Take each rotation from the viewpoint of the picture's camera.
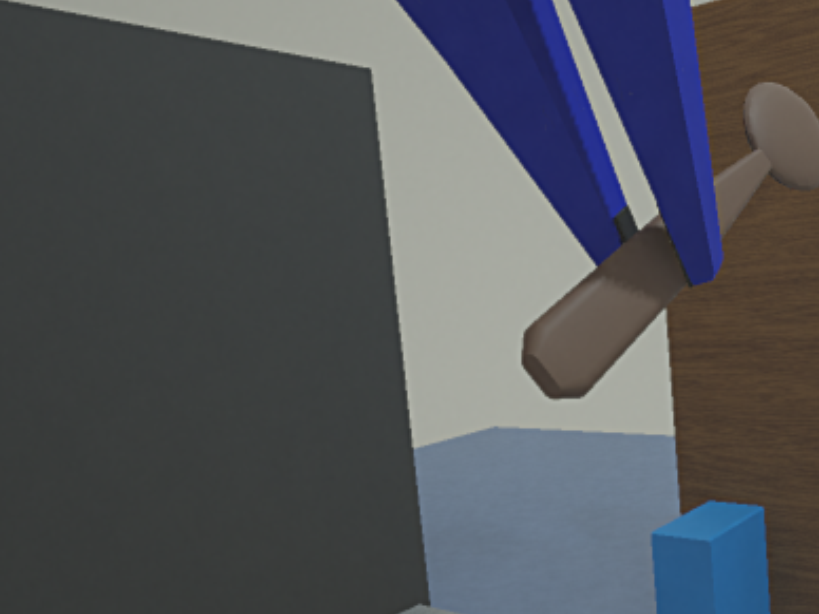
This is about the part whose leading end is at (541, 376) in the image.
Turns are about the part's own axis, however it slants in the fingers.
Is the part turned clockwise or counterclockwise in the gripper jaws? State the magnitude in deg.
counterclockwise, 17°
